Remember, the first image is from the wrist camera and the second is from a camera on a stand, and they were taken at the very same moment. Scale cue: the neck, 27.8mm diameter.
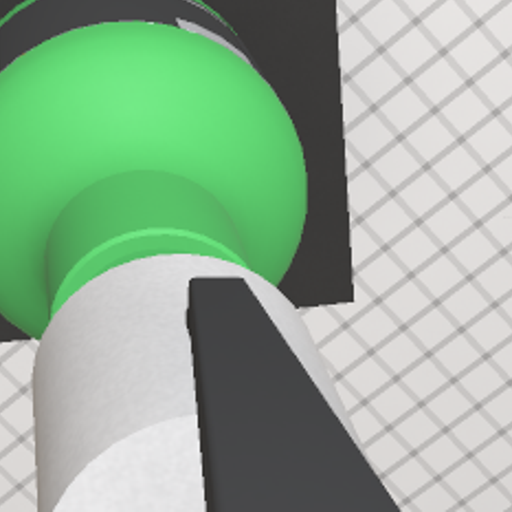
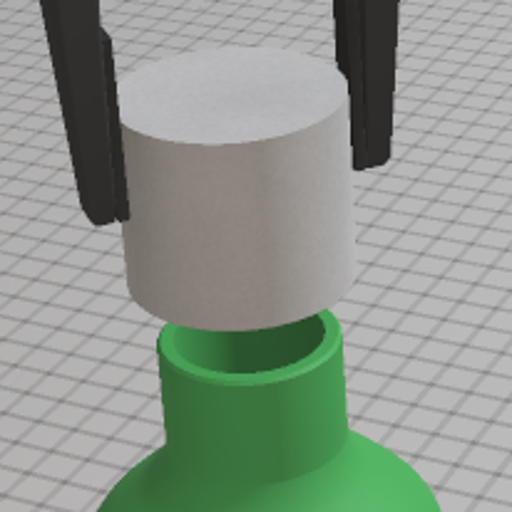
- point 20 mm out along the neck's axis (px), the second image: [239, 215]
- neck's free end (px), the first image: [158, 329]

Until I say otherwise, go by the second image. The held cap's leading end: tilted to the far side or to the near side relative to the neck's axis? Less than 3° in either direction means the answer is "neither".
neither

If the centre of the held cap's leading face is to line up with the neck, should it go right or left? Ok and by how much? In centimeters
right, 0.03 cm
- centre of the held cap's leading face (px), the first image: [174, 382]
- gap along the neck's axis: 1.04 cm
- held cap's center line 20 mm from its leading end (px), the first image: [202, 498]
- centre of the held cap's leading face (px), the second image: [242, 275]
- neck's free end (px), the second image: [249, 334]

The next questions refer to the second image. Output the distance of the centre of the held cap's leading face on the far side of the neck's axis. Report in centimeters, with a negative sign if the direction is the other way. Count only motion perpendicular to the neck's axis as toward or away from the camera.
-0.05
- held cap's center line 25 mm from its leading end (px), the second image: [230, 121]
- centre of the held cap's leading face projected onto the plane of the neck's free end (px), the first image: [162, 333]
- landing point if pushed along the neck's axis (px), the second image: [247, 336]
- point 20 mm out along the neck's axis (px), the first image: [183, 430]
